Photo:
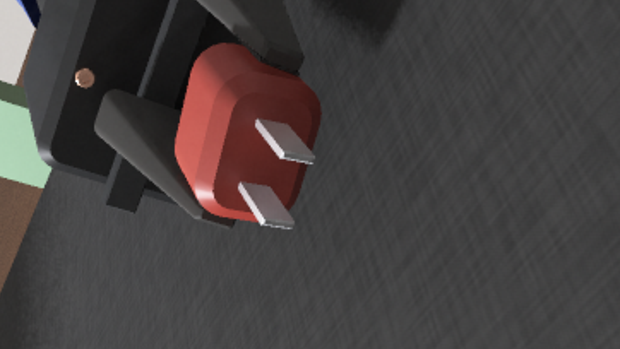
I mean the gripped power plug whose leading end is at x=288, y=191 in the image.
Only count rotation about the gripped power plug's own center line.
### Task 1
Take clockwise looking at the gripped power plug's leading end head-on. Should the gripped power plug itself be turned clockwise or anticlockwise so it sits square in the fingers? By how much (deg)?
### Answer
8° clockwise
